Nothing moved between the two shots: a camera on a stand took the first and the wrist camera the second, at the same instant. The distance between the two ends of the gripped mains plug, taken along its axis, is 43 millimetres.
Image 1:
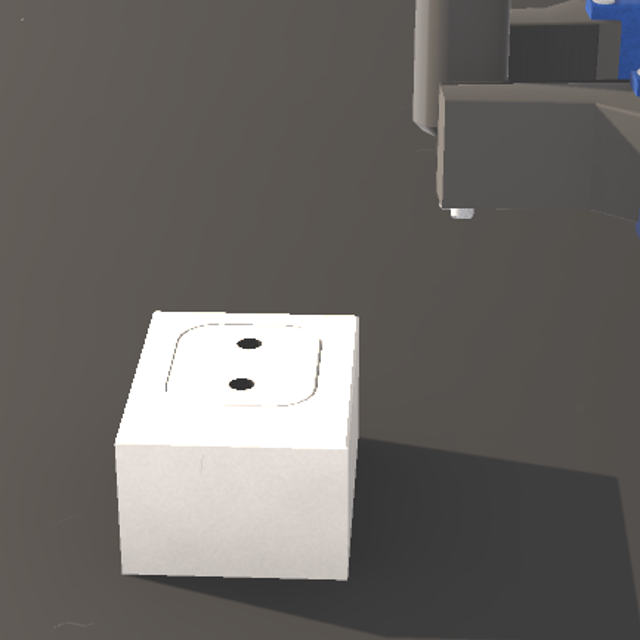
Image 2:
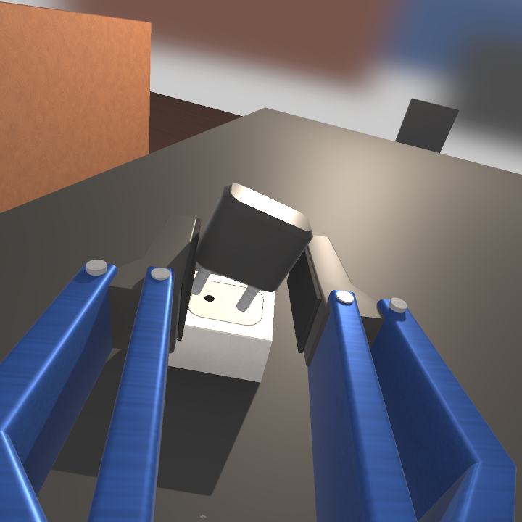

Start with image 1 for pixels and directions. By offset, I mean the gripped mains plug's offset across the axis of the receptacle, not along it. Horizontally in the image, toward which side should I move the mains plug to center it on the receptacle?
The left.

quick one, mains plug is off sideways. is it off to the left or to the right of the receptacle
to the right

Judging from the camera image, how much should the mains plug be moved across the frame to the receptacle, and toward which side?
42 mm toward the left

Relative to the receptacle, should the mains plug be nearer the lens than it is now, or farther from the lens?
Farther

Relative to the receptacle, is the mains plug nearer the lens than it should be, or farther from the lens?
Nearer

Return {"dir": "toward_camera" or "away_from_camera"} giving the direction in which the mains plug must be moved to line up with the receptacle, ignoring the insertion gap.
{"dir": "away_from_camera"}

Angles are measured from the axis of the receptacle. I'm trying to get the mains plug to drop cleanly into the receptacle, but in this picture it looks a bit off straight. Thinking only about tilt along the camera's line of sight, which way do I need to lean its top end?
Toward the camera

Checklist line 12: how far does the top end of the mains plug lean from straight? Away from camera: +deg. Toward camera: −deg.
17°

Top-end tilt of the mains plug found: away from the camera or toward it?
The top end is tilted 17° away from the camera.
